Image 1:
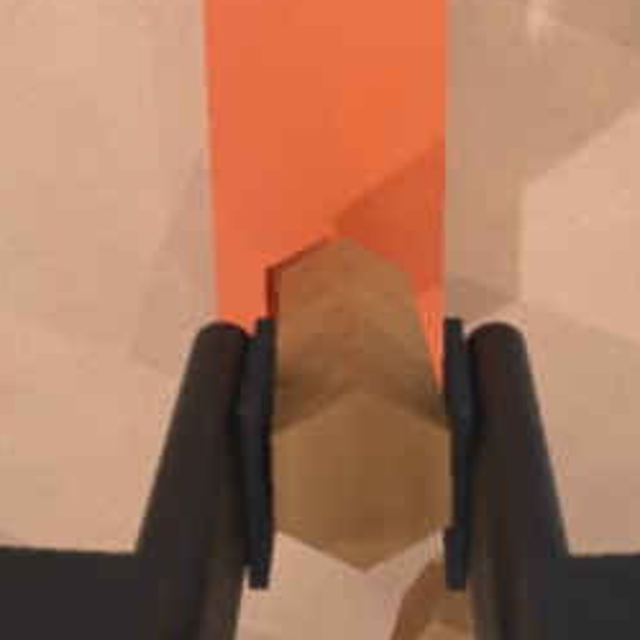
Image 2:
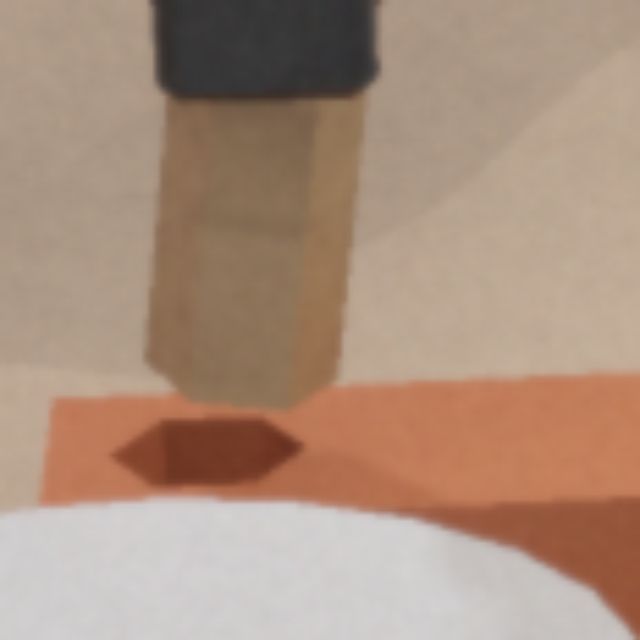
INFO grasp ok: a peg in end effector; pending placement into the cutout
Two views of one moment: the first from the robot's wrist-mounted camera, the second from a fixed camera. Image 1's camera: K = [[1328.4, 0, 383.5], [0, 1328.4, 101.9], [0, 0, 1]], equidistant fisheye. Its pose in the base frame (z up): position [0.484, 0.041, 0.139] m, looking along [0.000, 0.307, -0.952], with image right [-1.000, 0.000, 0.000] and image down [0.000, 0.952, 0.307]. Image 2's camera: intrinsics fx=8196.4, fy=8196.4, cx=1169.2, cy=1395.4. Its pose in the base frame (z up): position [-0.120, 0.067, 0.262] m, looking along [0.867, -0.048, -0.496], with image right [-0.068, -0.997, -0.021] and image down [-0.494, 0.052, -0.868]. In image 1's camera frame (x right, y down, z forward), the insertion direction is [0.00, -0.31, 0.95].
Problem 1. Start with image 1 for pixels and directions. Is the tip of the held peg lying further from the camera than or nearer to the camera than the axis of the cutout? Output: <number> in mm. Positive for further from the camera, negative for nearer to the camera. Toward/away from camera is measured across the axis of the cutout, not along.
-3.5
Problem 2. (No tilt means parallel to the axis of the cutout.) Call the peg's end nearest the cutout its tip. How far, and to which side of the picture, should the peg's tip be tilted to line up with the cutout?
3° to the right
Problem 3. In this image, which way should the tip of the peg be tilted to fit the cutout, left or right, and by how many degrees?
Right, 3 degrees
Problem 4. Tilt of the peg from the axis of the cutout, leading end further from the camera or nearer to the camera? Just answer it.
Further
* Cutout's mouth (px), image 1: [326, 301]
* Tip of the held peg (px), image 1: [344, 306]
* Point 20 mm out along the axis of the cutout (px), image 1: [318, 390]
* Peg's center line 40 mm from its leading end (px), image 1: [360, 457]
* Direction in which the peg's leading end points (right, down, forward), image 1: [-0.06, -0.15, 0.99]
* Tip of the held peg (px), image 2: [241, 370]
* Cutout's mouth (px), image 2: [207, 451]
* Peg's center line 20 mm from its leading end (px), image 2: [263, 139]
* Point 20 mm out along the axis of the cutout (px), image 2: [187, 216]
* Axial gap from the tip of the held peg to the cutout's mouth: 7.7 mm
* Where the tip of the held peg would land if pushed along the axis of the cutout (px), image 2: [248, 460]
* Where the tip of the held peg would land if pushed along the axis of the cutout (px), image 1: [346, 275]
